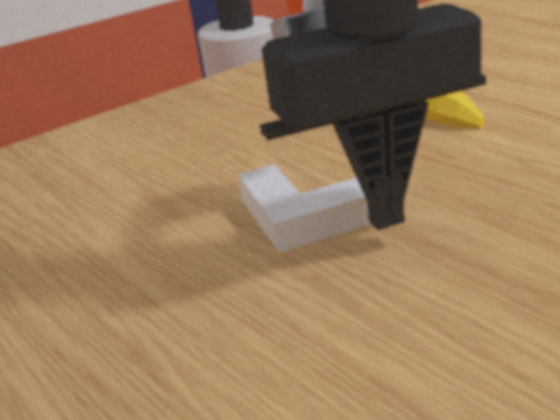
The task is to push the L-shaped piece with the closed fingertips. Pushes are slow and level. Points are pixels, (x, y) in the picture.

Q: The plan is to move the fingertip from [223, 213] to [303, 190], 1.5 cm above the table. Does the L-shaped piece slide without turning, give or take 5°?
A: No
